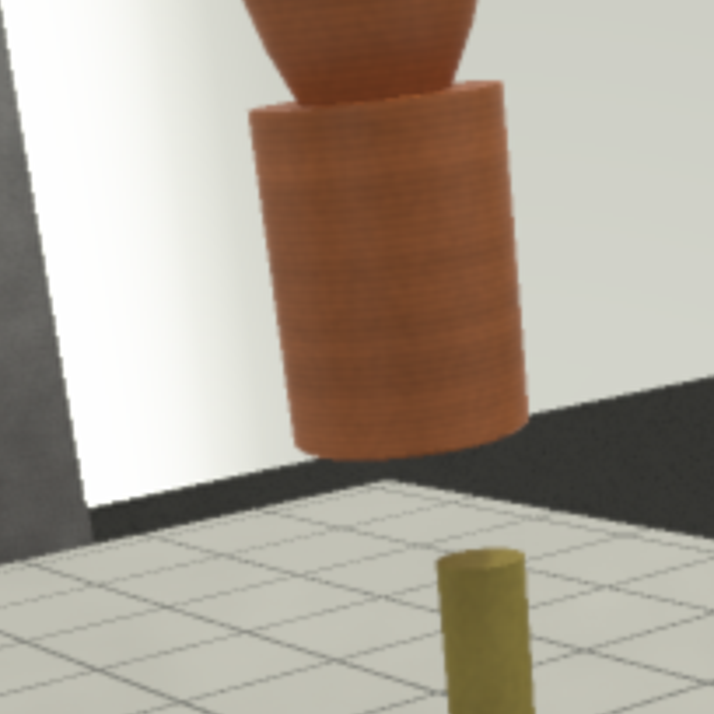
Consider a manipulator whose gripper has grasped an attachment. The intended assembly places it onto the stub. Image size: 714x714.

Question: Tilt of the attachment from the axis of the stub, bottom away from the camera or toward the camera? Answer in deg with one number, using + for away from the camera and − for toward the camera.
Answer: 2

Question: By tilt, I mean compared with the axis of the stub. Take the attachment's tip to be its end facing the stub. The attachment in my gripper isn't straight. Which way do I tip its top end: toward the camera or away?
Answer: Away from the camera.

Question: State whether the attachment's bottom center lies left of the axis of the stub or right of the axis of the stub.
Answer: left

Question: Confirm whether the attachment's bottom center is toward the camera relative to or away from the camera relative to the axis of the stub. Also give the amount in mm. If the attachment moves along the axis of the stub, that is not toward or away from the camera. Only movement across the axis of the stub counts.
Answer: away, 0.6 mm

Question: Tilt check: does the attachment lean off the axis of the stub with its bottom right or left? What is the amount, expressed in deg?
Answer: right, 1°
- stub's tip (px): (480, 558)
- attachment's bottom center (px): (411, 433)
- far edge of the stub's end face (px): (478, 548)
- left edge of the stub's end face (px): (435, 562)
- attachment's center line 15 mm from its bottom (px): (386, 201)
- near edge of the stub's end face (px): (481, 568)
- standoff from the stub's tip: 9.0 mm
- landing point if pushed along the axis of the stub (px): (423, 561)
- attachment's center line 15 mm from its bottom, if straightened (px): (390, 200)
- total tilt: 2°
